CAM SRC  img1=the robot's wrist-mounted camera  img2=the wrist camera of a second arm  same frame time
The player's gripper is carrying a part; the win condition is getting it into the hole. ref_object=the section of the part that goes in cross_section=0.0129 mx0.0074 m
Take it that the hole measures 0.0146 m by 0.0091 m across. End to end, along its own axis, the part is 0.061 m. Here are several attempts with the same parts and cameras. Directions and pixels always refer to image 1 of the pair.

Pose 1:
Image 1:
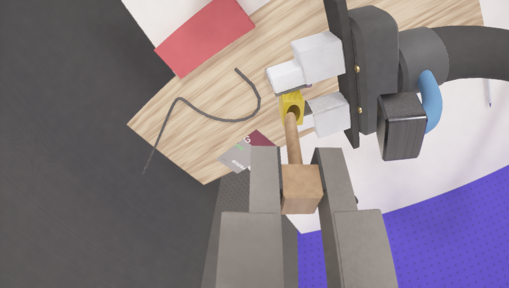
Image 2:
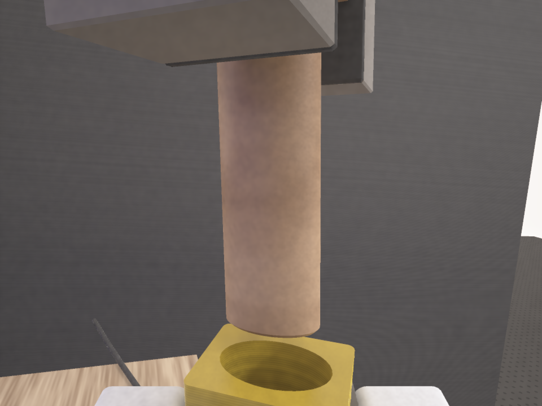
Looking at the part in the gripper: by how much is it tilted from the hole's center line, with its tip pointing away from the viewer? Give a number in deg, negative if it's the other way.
-2
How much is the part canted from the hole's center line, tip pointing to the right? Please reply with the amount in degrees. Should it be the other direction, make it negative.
5
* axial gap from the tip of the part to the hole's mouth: 3.4 mm

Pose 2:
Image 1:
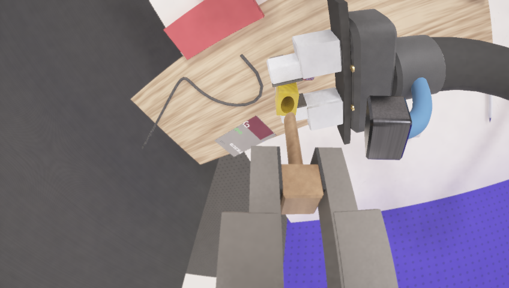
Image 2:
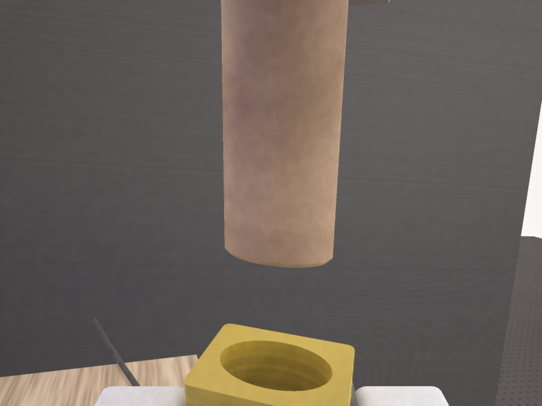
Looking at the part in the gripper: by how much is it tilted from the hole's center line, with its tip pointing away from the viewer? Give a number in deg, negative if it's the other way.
0
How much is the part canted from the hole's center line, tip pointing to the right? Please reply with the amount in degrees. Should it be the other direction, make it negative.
0
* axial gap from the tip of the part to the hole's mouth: 14.7 mm

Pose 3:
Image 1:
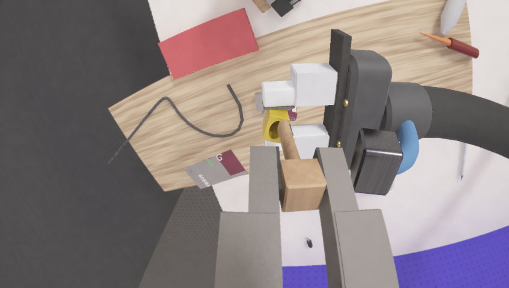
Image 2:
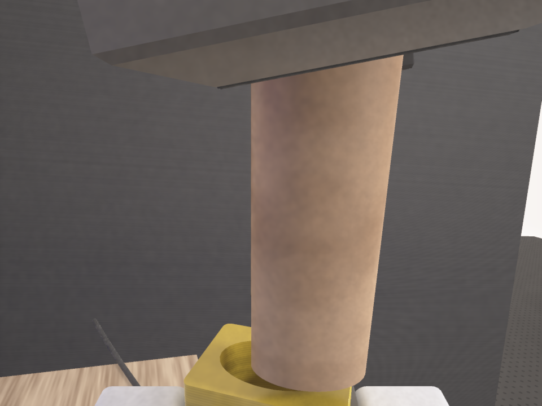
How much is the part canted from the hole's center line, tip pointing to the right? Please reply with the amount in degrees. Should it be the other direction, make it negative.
-4
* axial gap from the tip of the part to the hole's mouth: 2.5 mm

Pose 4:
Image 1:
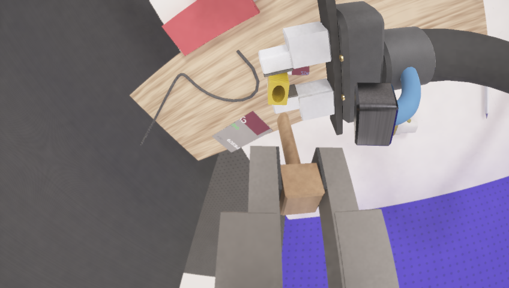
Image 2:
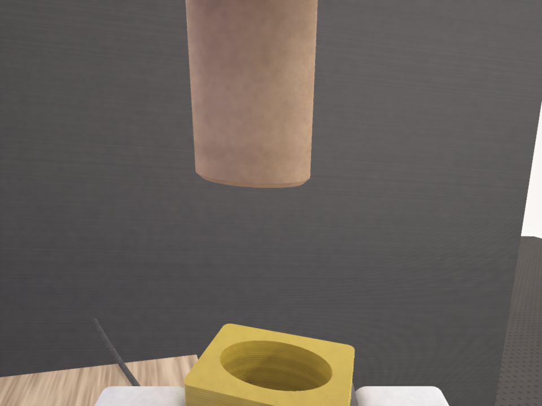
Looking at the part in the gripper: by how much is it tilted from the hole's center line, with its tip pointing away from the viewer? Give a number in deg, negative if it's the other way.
0
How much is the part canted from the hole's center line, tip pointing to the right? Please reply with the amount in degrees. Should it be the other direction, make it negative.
-5
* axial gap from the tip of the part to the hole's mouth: 23.9 mm

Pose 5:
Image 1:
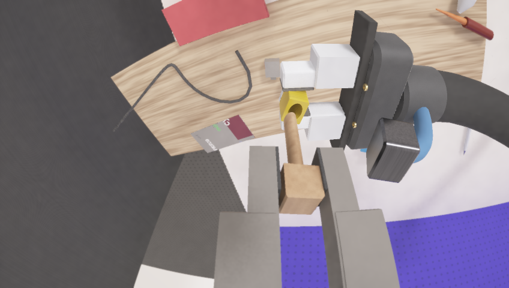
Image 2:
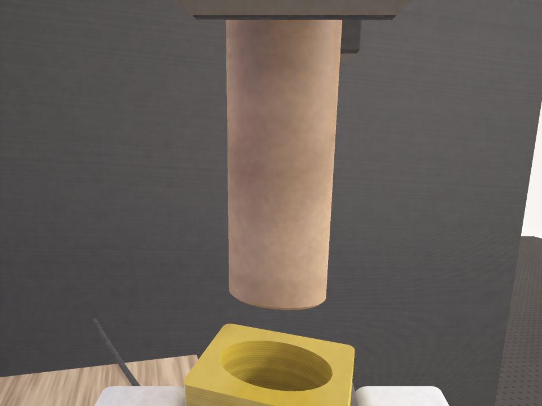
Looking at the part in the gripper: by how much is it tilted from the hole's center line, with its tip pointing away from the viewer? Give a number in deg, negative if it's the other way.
0
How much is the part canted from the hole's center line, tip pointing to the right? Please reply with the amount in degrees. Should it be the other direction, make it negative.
0
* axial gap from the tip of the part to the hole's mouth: 7.1 mm

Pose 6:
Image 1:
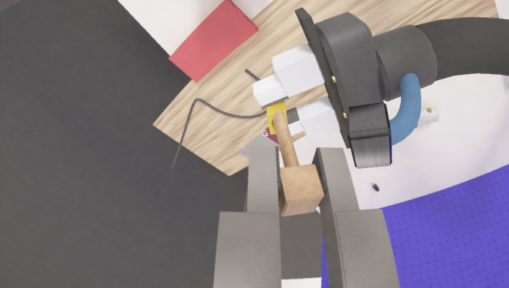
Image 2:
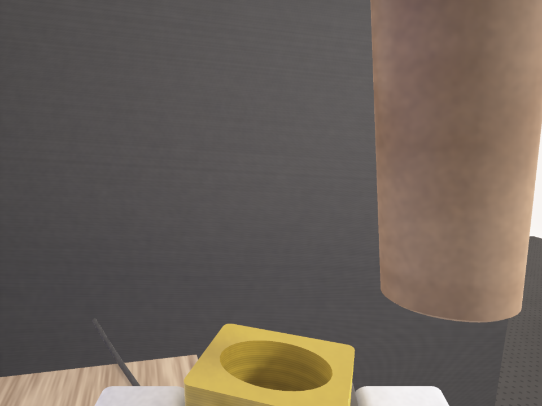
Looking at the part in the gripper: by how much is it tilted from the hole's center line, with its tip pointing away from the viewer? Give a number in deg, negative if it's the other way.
-6
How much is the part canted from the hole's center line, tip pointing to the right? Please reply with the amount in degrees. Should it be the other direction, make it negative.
-7
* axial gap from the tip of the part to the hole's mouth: 12.7 mm
